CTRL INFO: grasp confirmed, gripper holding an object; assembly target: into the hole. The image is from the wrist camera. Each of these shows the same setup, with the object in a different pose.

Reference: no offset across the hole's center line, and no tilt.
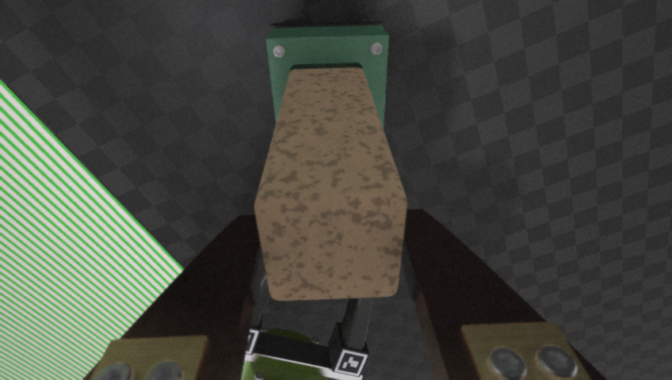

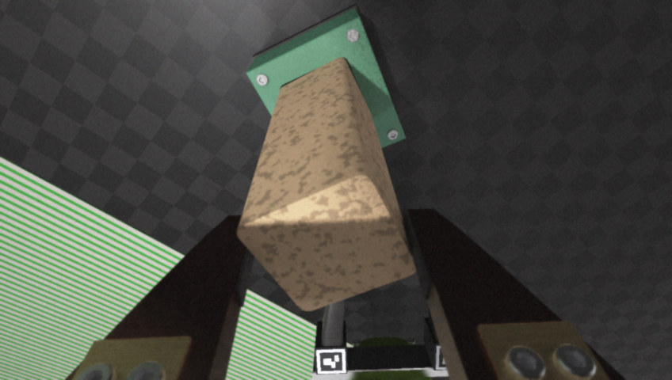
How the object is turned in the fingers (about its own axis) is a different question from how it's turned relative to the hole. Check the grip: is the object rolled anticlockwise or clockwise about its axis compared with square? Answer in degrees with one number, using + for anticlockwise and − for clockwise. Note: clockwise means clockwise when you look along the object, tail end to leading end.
25.4
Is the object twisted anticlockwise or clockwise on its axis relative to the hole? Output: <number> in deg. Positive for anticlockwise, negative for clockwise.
2.1
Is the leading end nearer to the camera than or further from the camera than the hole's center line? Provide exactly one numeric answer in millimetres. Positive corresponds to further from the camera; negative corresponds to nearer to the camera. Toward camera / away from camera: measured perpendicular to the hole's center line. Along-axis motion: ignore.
0.1
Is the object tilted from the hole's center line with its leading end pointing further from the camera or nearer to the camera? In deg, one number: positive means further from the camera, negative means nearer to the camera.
0.0

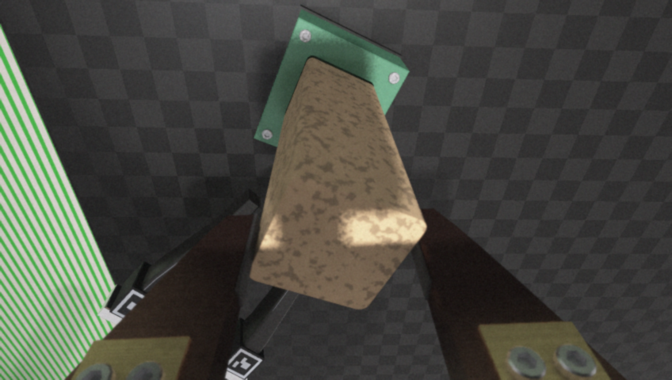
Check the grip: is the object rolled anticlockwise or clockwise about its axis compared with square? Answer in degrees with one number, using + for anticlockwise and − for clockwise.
-25.9
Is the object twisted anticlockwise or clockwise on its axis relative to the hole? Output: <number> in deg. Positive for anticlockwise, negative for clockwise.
0.0
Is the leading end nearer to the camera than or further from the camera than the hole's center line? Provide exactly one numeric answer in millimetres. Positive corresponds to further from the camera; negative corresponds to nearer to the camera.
0.0
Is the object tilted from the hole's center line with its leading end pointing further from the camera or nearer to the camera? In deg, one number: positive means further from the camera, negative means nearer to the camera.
0.1

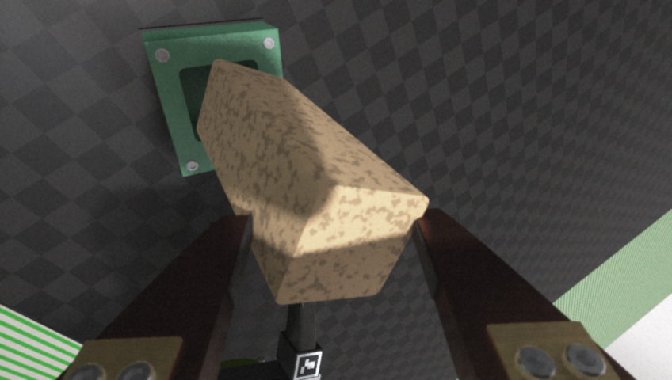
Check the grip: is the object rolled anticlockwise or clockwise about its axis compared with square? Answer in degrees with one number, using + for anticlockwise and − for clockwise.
-25.9
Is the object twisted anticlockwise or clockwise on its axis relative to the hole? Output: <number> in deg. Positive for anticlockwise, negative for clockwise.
-24.6
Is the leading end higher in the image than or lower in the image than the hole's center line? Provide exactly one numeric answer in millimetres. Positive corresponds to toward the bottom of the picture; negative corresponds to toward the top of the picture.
-0.2
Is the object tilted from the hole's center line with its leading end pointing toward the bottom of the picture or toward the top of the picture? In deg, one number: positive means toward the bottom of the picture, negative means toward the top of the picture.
-3.1

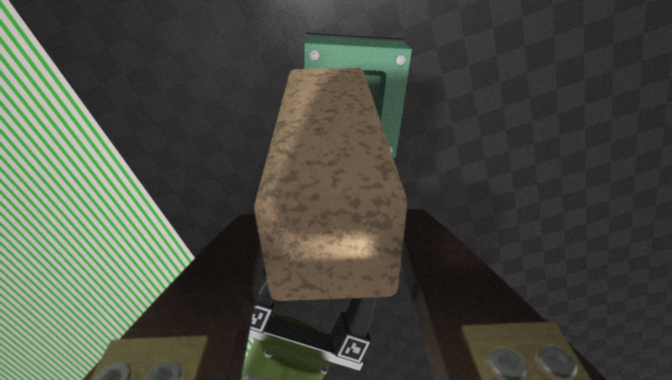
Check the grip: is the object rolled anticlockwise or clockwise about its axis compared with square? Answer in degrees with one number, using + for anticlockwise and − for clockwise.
0.0
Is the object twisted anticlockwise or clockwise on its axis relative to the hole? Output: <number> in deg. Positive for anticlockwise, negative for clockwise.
4.3
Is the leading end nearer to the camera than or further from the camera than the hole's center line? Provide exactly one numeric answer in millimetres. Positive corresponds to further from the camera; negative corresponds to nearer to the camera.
-7.8
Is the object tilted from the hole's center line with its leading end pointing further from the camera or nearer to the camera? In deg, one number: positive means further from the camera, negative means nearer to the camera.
-3.4

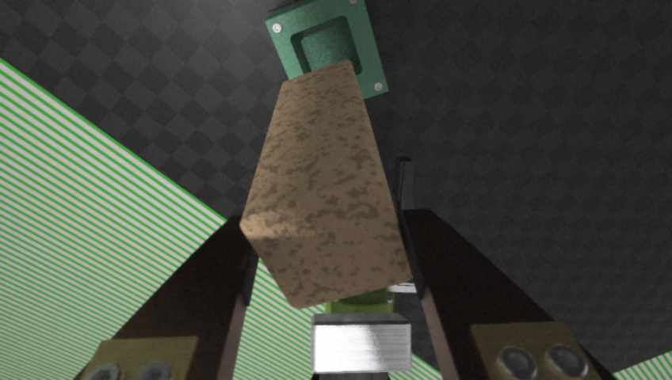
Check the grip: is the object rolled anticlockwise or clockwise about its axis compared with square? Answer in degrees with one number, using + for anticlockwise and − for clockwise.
18.0
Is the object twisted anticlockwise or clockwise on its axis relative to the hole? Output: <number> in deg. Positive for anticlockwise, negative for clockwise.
-0.1
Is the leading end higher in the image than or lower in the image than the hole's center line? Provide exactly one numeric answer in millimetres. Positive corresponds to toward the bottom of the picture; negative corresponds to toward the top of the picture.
10.1
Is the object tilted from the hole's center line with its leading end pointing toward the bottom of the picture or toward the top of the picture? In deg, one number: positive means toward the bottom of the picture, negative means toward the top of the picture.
0.0

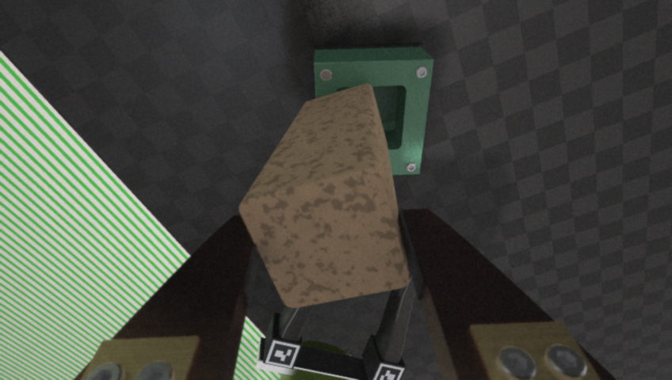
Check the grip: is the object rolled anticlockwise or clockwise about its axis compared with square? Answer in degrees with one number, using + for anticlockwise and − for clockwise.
16.1
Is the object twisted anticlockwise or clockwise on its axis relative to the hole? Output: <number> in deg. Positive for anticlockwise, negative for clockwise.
16.4
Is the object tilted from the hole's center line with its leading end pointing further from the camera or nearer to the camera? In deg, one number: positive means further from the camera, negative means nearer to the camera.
8.2

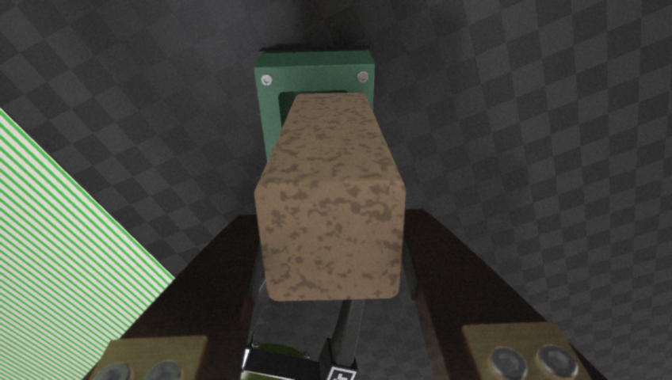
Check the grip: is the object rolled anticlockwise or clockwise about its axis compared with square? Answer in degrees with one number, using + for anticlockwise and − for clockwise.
-0.1
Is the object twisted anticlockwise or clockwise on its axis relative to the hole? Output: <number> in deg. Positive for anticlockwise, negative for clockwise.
0.0
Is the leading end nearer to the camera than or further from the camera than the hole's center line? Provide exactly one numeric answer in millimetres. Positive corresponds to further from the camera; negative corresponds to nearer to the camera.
0.0
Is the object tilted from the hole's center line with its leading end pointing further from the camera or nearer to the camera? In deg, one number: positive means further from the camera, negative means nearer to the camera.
8.4
